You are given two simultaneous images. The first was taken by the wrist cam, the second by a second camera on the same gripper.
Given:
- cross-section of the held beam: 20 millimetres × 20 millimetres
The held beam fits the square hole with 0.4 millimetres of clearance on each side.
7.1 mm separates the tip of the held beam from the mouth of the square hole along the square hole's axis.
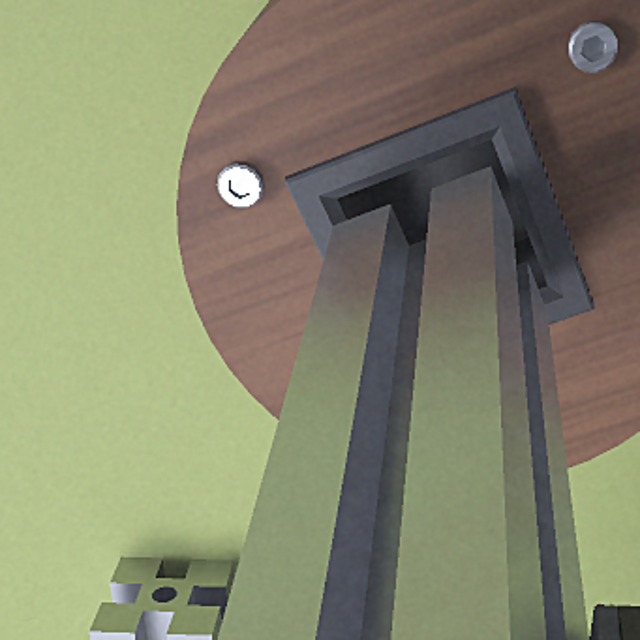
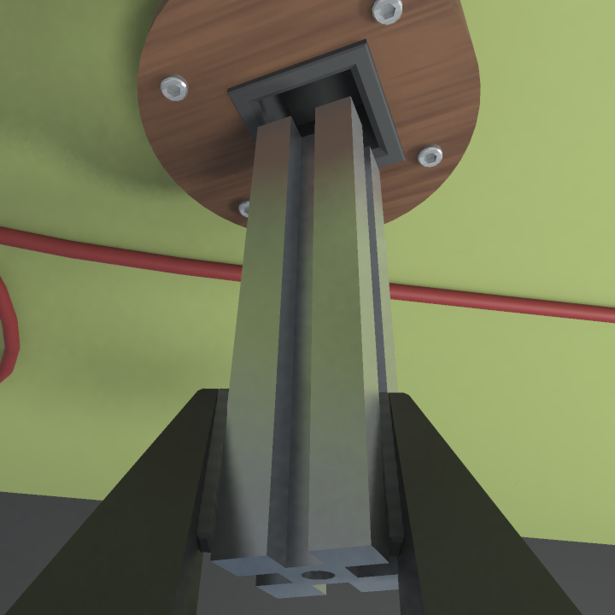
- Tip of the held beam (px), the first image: (442, 270)
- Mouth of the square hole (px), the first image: (444, 247)
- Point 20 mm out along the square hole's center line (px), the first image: (440, 316)
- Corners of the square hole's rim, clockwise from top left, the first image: (335, 203), (492, 143), (548, 291), (400, 342)
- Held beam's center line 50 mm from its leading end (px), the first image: (429, 506)
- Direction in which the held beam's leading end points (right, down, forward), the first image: [0.01, -0.53, 0.85]
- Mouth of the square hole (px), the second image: (320, 129)
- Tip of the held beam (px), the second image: (320, 150)
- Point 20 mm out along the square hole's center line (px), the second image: (320, 190)
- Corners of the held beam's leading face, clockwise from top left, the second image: (257, 126), (350, 96), (379, 171), (295, 196)
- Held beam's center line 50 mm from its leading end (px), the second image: (319, 345)
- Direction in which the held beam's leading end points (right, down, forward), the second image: [0.02, -0.79, 0.61]
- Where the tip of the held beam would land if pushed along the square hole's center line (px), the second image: (320, 129)
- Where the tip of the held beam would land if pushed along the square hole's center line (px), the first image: (443, 247)

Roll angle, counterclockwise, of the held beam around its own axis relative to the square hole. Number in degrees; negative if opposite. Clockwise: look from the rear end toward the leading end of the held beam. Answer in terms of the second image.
0

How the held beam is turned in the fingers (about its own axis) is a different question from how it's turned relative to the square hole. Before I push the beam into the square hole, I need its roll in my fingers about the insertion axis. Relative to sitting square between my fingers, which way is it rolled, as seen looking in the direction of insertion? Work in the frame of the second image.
Counterclockwise

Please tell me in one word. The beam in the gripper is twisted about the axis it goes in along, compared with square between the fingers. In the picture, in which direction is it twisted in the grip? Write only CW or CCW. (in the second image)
CCW
